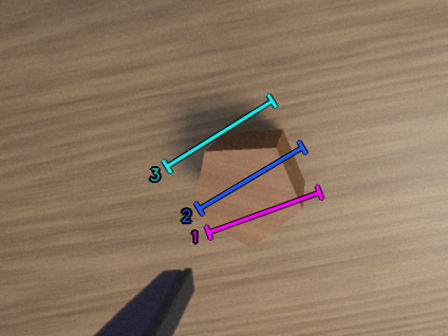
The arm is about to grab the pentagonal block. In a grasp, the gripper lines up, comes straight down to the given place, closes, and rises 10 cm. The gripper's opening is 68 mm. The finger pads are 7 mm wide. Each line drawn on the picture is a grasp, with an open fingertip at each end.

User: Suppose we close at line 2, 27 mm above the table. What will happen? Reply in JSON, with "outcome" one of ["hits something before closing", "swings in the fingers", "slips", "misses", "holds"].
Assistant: {"outcome": "holds"}
